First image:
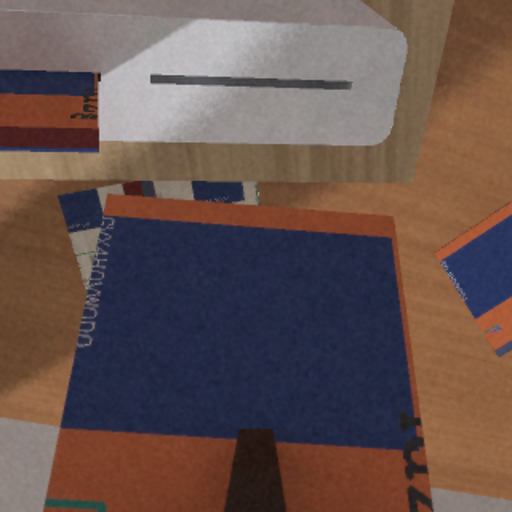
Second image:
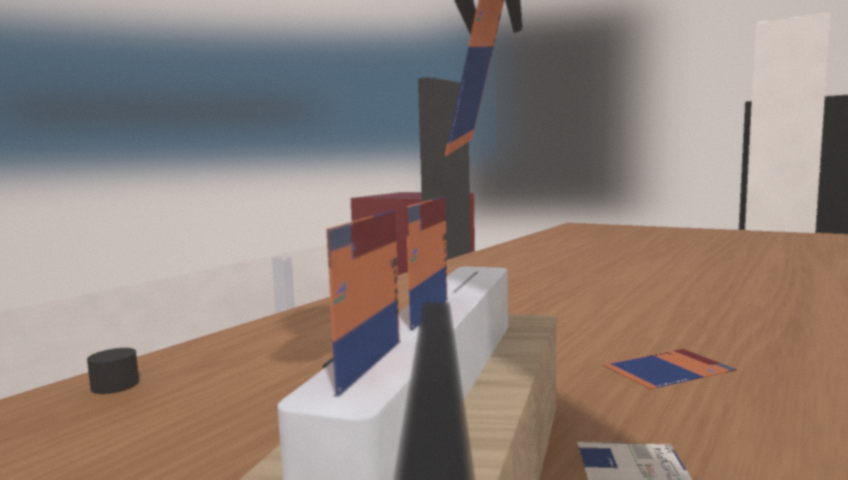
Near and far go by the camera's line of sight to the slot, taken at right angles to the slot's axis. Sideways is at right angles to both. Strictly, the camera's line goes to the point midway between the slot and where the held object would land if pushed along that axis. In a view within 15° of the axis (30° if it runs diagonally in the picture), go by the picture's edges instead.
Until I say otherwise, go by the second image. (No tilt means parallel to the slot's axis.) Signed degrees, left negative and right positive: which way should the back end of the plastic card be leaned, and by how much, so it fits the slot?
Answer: -14°
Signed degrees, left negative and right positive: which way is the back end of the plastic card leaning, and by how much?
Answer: +14°
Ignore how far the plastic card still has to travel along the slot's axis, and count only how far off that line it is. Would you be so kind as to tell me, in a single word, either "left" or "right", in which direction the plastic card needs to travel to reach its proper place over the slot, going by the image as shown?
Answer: right
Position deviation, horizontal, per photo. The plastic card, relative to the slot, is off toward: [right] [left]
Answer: Left
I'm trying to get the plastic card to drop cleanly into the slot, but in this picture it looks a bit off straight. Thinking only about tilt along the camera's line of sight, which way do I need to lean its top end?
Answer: Away from the camera
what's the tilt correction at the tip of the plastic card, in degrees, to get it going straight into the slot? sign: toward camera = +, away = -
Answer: +13°
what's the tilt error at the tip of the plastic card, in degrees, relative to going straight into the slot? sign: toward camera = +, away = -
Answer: -13°
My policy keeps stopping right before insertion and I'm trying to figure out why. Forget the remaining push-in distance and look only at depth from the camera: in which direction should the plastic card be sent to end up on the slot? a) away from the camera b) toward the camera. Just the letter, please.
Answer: a
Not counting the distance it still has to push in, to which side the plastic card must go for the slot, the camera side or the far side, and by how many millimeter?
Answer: To the far side, 13.1 mm.
